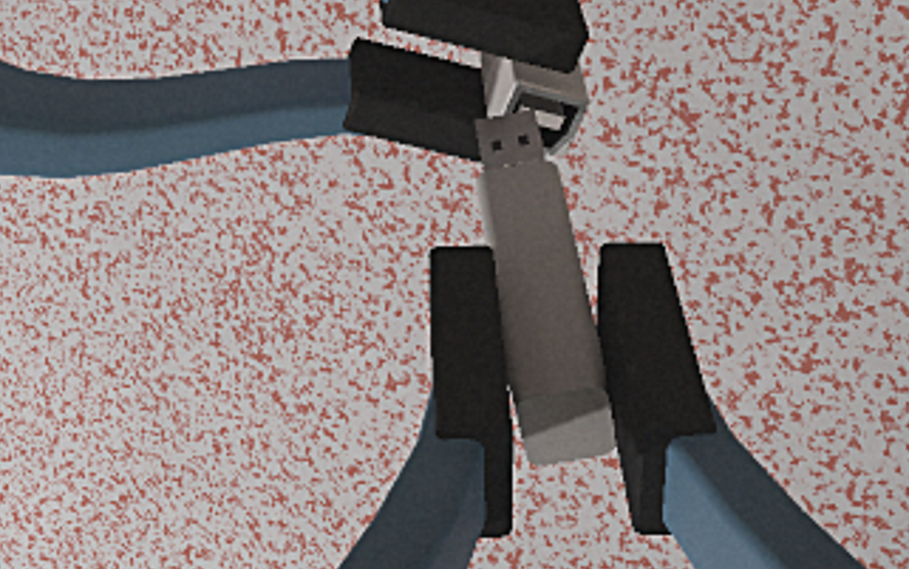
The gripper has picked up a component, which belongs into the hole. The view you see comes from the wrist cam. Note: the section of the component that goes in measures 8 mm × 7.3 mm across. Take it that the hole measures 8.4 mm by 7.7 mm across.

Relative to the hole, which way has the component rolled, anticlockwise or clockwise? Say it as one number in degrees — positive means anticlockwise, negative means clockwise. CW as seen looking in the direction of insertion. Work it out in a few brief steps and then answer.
Across its tip, its midline runs from [478, 138] to [537, 127]
Matched to the hole, that would run from [480, 127] to [536, 138]
So it's rolled about 30° anticlockwise
Final answer: 30
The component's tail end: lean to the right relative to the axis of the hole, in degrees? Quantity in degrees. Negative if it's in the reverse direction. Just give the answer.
1
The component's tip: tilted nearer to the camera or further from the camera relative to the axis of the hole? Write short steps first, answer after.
Tip at [508, 133]
30 mm back along its center line: [543, 310]
If it were straight, that would be at [532, 288]
The difference has a component of 25.3 px further from the camera
At about 6.64 px/mm, that's 25.3 / 6.64 = 3.8 mm
Its tail end leans asin(3.8 / 30) = 7° that way, so its tip points nearer to the camera
Final answer: Nearer
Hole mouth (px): [540, 121]
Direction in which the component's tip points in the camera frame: [-0.05, -0.56, 0.82]
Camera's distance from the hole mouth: 18.7 cm
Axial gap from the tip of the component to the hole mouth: 3.5 mm
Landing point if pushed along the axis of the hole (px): [505, 117]
